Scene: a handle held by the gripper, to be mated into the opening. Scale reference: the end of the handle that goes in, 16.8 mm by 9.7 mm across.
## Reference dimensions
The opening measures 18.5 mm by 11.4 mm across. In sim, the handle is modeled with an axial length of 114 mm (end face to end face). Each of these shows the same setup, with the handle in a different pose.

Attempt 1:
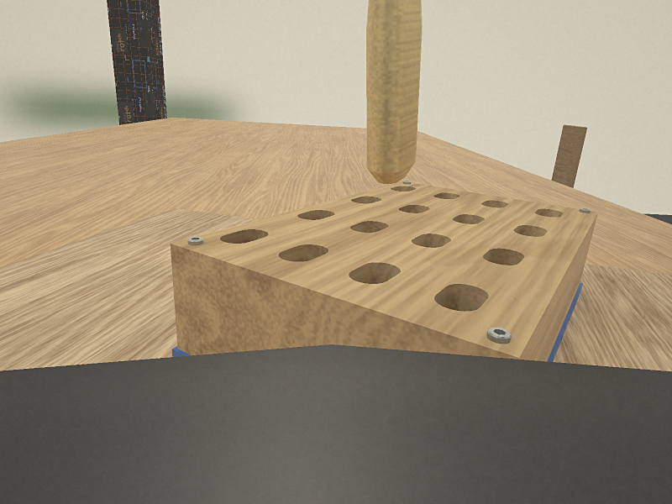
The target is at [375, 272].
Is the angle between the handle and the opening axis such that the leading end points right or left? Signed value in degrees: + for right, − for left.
4
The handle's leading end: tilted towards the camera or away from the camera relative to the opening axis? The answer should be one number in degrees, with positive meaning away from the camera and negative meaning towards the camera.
10
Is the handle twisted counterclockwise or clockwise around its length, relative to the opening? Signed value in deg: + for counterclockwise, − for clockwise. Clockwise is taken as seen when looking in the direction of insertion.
-1
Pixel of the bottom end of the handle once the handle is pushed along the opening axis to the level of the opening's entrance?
[382, 268]
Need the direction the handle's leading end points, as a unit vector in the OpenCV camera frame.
[0.04, 0.87, 0.49]

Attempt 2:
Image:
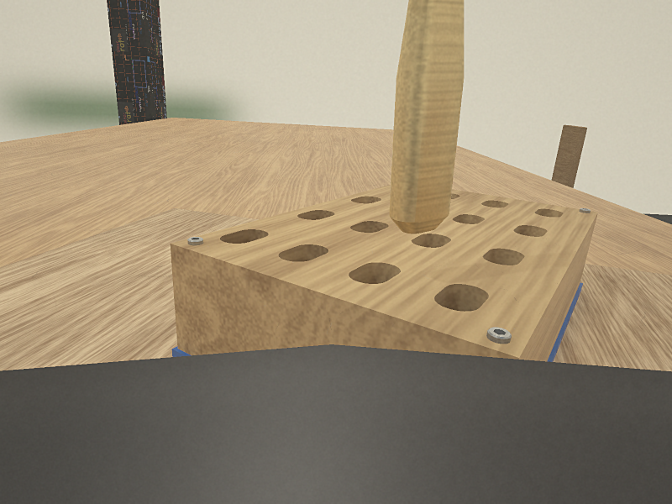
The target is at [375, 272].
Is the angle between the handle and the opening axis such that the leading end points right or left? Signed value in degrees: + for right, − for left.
2
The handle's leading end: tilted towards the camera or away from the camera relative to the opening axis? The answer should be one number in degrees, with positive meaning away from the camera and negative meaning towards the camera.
5
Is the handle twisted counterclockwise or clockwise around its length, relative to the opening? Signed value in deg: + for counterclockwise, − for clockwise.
-27
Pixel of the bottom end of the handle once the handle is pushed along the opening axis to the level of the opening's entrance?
[411, 282]
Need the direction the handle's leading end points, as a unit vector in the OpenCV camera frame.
[0.00, 0.91, 0.41]
